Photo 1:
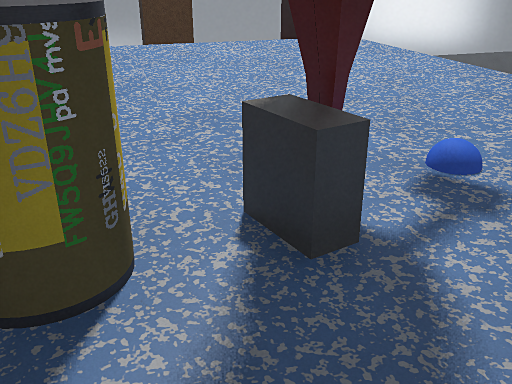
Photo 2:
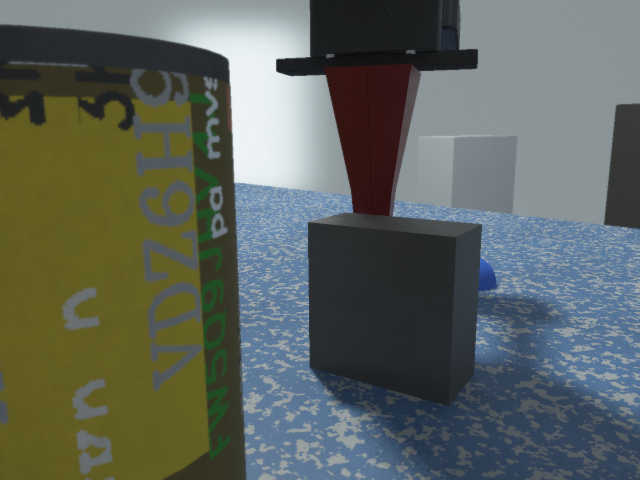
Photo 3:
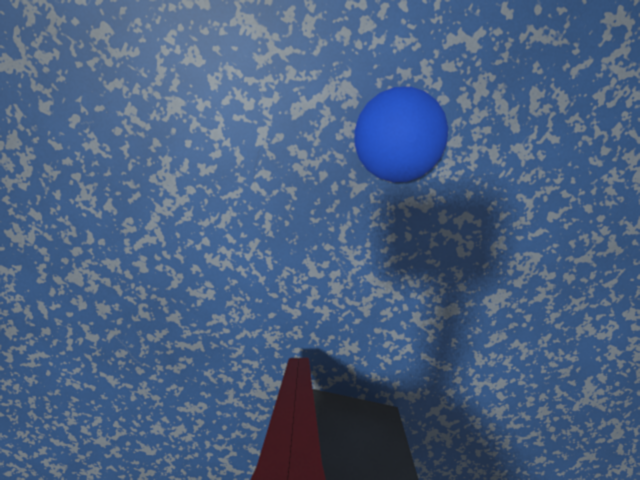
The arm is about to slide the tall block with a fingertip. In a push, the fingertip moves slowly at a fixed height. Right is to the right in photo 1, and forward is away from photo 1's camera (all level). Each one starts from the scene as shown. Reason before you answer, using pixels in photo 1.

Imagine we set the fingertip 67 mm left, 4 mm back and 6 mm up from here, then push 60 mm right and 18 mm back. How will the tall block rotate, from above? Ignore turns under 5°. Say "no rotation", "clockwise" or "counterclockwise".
Center of mass: [299, 170]
Path: [206, 162] to [314, 174]
Looking along the push, its line passes 24 mm left of the center of mass.
Pushing on the left turns it clockwise.
Answer: clockwise

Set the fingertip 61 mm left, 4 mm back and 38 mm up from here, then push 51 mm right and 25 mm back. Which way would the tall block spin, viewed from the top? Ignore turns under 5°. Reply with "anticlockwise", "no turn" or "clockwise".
Center of mass: [299, 170]
Path: [214, 108] to [312, 120]
Looking along the push, its line passes 17 mm left of the center of mass.
Pushing on the left turns it clockwise.
Answer: clockwise
